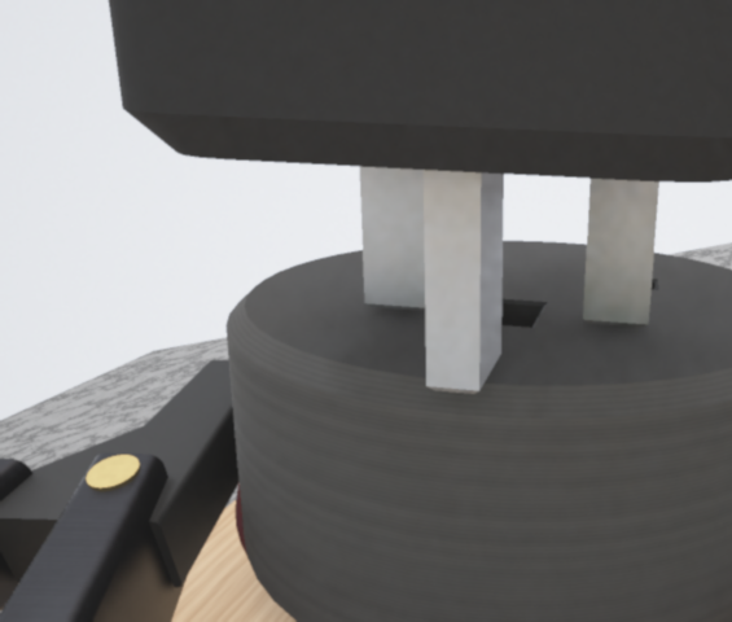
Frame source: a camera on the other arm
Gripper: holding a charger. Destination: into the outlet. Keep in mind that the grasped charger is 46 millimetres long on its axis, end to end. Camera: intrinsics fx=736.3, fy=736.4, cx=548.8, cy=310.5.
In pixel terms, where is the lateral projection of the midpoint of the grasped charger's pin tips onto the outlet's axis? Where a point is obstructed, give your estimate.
x=525, y=291
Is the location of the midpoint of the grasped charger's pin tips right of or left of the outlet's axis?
left
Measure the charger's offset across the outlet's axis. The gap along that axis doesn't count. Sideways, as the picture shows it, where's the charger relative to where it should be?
Too far left
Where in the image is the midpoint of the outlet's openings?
x=525, y=294
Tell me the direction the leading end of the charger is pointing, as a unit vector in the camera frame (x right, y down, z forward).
[-0.03, 0.96, 0.29]
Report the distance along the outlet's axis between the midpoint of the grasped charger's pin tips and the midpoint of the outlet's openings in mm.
0.4 mm
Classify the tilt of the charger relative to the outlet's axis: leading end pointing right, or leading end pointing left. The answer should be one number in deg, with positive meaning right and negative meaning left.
0
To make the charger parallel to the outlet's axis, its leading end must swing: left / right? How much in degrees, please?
0°
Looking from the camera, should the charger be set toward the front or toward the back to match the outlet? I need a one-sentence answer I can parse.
It should be set toward the back.
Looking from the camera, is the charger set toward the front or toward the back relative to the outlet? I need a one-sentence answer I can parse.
It is set toward the front.
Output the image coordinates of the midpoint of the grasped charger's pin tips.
x=486, y=343
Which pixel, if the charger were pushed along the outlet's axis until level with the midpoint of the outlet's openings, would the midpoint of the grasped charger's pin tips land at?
x=486, y=348
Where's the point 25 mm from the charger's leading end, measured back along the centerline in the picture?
x=489, y=44
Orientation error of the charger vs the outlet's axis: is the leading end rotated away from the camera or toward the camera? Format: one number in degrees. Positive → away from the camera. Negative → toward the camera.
1
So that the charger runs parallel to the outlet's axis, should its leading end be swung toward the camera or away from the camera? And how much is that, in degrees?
toward, 1°
